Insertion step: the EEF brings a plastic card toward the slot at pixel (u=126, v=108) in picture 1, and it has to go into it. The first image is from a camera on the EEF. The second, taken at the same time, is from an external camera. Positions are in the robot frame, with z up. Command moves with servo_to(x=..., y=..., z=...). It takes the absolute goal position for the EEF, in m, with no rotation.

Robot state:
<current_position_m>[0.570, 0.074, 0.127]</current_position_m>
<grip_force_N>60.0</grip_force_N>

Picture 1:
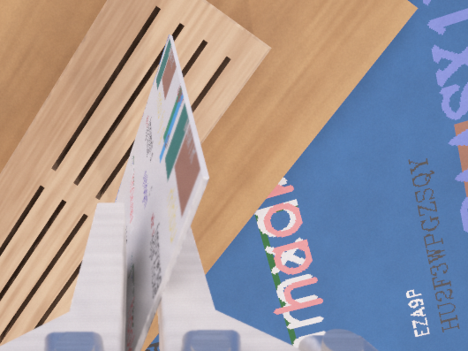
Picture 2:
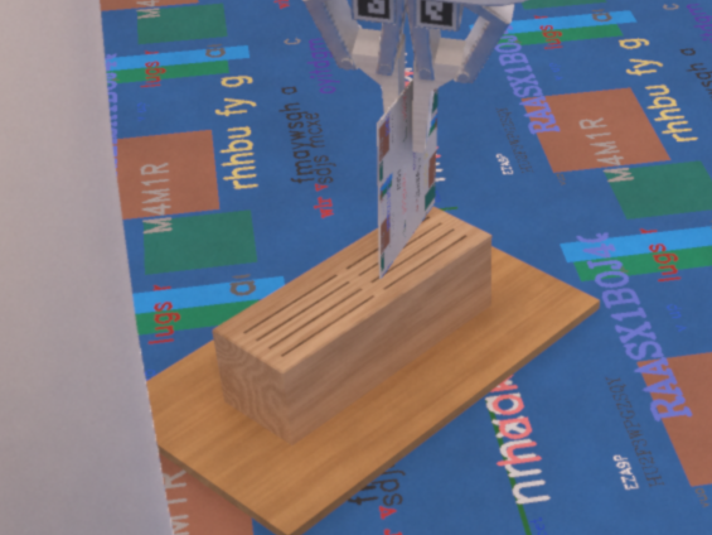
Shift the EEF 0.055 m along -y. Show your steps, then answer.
Now at [0.570, 0.074, 0.127]
Move by [0.000, -0.055, 0.000]
x: 0.570 + 0.000 = 0.570
y: 0.074 - 0.055 = 0.019
z: 0.127 + 0.000 = 0.127
So: servo_to(x=0.570, y=0.019, z=0.127)
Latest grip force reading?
60.0 N
